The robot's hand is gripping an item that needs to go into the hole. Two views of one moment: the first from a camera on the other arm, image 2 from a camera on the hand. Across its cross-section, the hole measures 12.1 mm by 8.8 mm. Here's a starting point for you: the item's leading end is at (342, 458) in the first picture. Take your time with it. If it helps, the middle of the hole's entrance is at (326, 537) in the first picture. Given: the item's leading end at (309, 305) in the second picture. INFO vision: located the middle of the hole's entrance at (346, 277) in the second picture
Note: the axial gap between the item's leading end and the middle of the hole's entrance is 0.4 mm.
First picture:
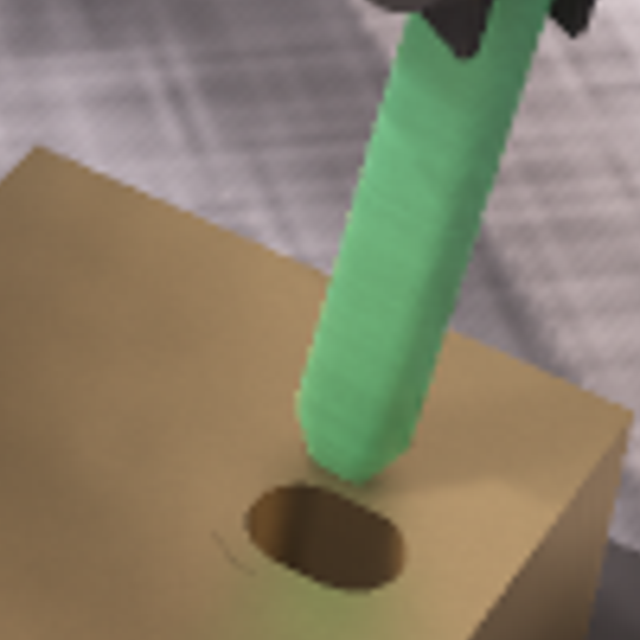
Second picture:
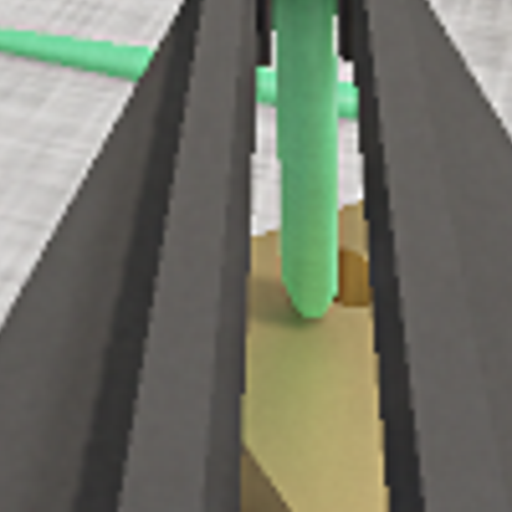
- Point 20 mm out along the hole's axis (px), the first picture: (358, 332)
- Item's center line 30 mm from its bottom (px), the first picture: (433, 156)
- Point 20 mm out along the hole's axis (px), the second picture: (358, 156)
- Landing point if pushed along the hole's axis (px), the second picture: (309, 307)
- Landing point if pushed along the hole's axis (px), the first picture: (341, 462)
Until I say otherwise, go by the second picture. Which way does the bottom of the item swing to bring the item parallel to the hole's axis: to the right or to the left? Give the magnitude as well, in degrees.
Left, 5°
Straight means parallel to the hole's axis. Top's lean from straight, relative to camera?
3° away from the camera.
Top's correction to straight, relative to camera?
3° toward the camera.
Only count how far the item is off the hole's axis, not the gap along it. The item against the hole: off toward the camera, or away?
toward the camera
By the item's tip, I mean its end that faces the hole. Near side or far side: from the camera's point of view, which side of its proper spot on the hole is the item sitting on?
Near side
